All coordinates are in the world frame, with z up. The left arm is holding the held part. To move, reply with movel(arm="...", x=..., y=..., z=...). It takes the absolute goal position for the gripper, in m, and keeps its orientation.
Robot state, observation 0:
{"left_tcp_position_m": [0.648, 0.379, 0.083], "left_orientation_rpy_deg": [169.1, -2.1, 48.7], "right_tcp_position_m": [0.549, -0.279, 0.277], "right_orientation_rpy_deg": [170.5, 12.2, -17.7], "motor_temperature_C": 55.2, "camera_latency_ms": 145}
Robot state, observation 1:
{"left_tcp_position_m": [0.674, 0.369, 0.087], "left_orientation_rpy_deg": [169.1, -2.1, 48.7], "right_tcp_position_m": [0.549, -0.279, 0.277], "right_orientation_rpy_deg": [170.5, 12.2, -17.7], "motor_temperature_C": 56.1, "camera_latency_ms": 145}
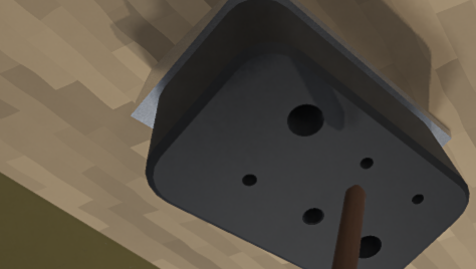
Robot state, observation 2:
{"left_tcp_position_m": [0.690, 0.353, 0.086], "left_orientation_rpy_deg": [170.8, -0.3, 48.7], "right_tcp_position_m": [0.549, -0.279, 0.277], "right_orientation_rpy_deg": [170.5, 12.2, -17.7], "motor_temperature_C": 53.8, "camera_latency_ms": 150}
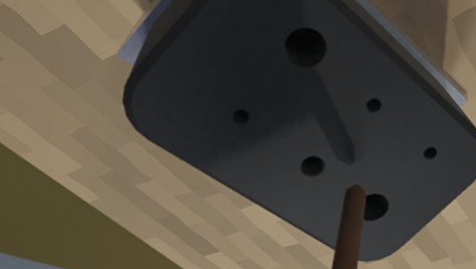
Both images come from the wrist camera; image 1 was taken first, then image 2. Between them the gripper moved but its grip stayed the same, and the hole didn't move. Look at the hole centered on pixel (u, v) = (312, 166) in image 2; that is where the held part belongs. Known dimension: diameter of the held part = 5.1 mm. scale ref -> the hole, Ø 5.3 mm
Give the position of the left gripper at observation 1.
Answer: [0.674, 0.369, 0.087]
